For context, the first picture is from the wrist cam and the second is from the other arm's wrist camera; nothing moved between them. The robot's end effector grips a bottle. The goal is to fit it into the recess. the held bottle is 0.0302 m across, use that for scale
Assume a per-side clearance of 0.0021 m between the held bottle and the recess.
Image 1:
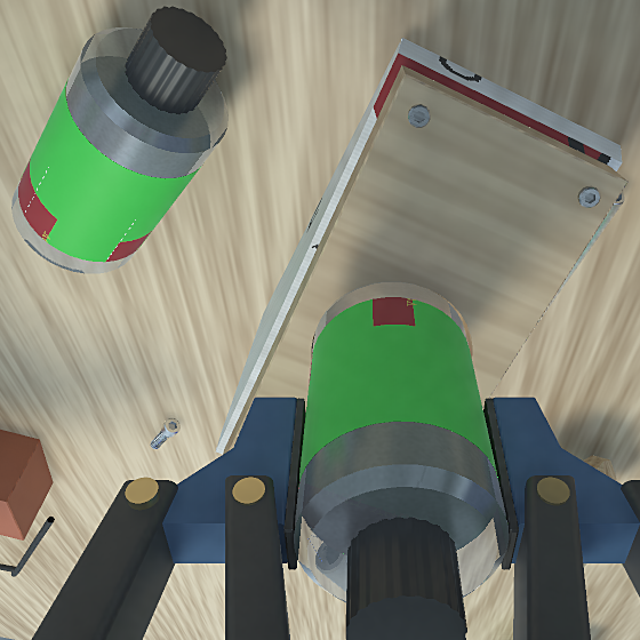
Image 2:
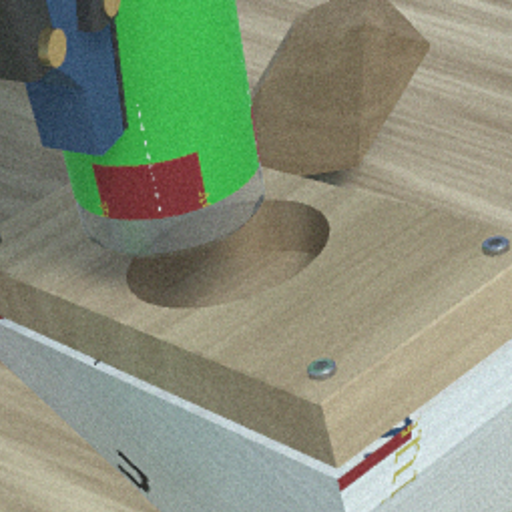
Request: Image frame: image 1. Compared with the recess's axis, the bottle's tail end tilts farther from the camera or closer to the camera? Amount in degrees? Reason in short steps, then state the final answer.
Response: If it were straight, the bottle would be seen about 29° from end-on
It's seen about 35° from end-on
Its tail end leans 35 - 29 = 6° farther from the camera, so its leading end points closer to the camera
Answer: farther, 6°

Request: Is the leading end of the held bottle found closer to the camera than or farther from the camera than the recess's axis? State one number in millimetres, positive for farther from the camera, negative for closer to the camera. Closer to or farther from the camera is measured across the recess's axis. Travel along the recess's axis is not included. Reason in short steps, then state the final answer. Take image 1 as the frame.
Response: Image 1: leading end at (389, 342), recess at (391, 355)
Image 2: leading end at (175, 216), recess at (226, 251)
Let g be the gap along the axis, d the offset away from image 1's camera, and s the offset to the right in image 1
s ≈ -0.3 mm
In image 1 it looks -2.7 mm out along the axis: 0.5 g + 0.86 d = -2.7
In image 2 it looks 7.7 mm out along the axis: 0.9 g - 0.2 d + 0.39 s = 7.7
Solving: g = 7.1 mm, d = -7.3 mm
Answer: -7.3

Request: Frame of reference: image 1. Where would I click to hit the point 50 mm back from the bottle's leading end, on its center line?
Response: (401, 544)

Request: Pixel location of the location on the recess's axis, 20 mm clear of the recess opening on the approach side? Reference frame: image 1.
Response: (395, 409)

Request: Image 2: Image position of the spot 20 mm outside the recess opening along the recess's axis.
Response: (195, 137)

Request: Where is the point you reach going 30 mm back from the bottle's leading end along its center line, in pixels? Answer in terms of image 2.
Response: (137, 34)

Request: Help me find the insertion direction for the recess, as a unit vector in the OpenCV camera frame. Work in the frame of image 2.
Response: [0.25, 0.74, 0.62]

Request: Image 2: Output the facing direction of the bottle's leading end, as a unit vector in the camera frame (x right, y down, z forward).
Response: [0.16, 0.73, 0.67]

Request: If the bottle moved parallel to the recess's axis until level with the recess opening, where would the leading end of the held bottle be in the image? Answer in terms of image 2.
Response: (186, 254)

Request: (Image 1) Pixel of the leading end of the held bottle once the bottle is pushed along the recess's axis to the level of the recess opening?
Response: (388, 325)
